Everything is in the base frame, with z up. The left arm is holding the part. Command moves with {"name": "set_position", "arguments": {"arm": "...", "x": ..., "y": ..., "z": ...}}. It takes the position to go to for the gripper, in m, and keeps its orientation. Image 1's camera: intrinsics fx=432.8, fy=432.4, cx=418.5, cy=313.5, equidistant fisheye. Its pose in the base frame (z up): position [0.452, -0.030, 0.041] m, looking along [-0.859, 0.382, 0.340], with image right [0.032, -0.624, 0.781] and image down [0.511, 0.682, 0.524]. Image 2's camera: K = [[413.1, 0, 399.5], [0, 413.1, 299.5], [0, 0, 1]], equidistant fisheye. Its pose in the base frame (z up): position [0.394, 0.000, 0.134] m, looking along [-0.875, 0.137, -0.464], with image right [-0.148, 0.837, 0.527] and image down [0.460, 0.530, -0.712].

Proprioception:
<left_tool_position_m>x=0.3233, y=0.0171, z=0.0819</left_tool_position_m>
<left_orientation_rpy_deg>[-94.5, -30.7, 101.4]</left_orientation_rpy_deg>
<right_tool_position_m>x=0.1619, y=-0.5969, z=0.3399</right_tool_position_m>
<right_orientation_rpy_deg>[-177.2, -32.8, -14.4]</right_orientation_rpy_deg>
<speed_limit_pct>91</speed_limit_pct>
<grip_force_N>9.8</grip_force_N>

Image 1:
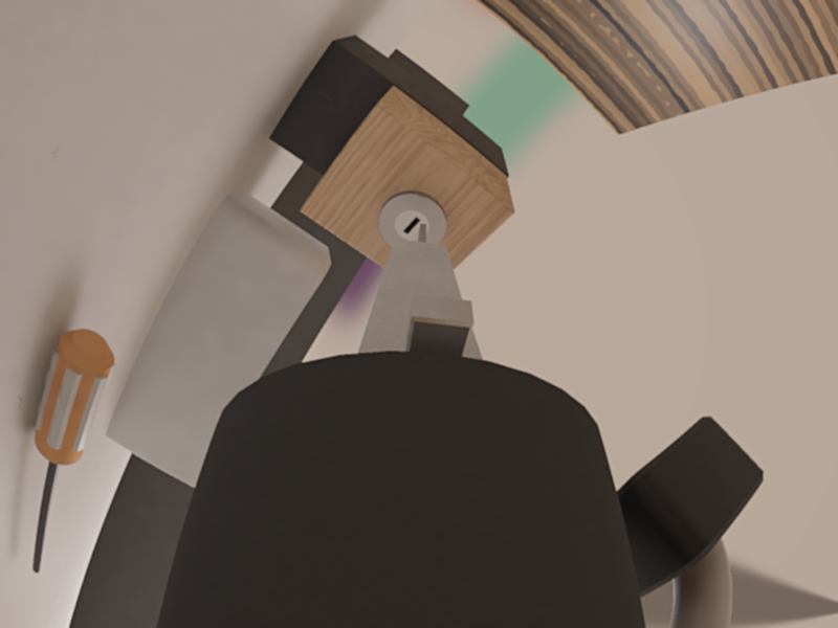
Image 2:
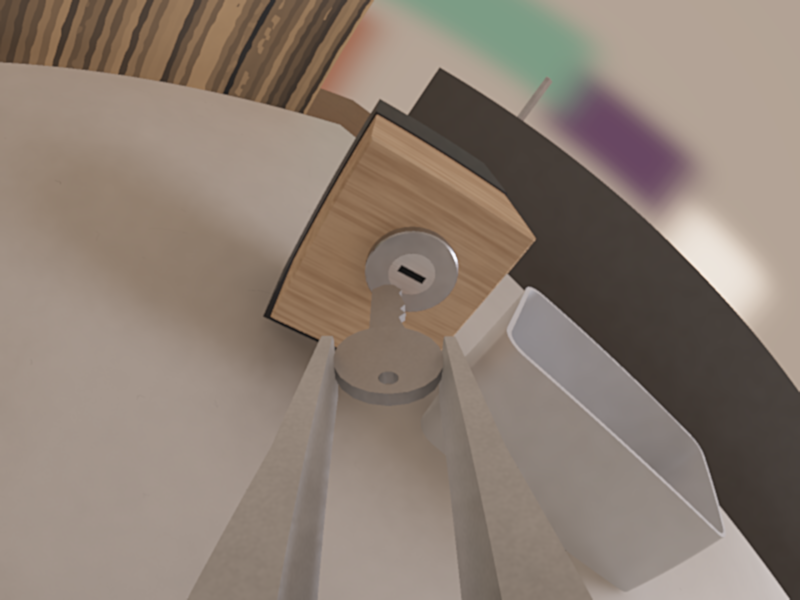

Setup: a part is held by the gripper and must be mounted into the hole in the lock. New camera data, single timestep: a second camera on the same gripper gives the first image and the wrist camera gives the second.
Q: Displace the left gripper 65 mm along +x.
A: {"name": "set_position", "arguments": {"arm": "left", "x": 0.3883, "y": 0.0171, "z": 0.0819}}

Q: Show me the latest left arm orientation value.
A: [-94.5, -30.7, 101.4]

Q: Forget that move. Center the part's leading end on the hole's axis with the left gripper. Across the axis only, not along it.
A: {"name": "set_position", "arguments": {"arm": "left", "x": 0.3216, "y": 0.0256, "z": 0.0816}}
